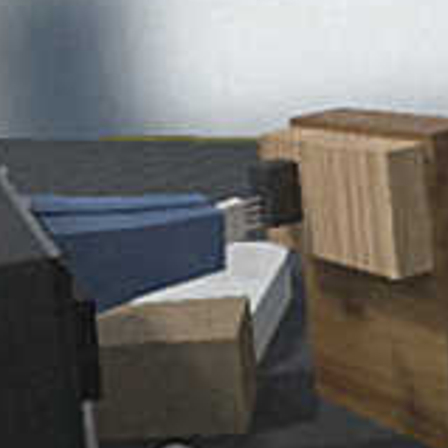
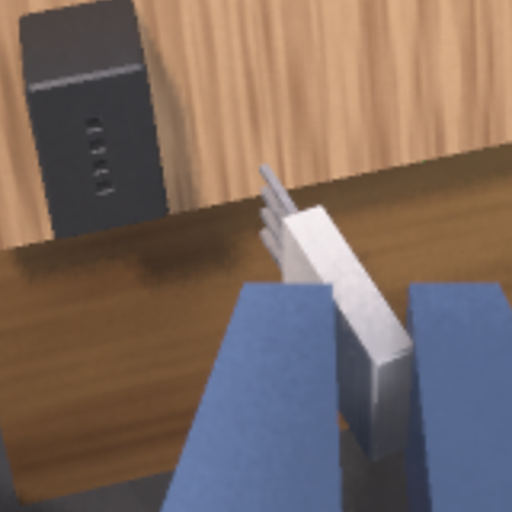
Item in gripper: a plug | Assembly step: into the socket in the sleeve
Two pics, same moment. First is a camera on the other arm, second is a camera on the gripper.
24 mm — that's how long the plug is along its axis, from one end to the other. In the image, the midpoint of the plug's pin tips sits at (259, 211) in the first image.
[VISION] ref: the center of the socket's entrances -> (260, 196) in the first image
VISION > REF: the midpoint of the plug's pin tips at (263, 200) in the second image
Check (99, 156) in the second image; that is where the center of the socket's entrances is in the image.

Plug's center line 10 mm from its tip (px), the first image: (235, 220)
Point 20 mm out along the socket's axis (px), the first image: (203, 209)
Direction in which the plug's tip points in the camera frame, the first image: [0.73, -0.23, 0.64]
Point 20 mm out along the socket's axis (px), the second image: (123, 318)
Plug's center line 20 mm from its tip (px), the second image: (366, 364)
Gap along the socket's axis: 9 mm
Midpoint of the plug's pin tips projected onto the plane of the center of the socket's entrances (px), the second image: (245, 133)
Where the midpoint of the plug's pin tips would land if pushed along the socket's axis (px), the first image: (286, 204)
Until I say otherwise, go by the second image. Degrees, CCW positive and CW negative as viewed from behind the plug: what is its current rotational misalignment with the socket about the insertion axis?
-5°
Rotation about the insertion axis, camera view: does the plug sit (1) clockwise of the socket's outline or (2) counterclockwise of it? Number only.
1
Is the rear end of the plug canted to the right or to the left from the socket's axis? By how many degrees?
Right, 13°
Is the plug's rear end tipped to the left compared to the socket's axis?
No
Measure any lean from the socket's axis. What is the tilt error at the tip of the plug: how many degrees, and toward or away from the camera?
2° toward the camera
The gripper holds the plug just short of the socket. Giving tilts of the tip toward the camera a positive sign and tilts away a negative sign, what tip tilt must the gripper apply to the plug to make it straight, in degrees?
-2°
